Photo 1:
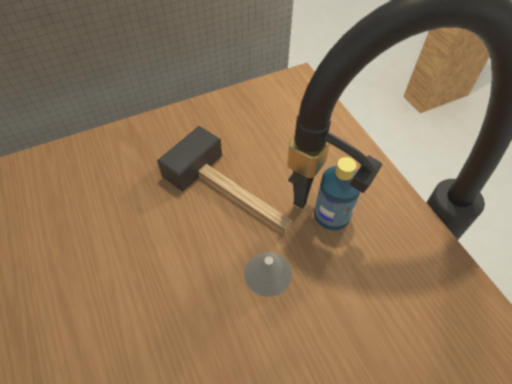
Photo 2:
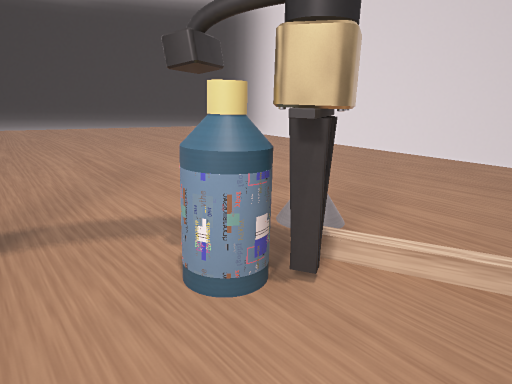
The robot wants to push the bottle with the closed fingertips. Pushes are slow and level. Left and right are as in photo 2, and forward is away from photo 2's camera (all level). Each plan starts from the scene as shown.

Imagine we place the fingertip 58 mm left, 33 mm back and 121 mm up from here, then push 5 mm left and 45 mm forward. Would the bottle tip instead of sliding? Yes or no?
Yes

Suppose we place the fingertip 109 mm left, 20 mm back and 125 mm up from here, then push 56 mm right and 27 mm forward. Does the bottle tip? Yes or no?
Yes

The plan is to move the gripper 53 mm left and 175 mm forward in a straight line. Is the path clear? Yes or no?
Yes

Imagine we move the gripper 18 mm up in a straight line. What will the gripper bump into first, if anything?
Nothing
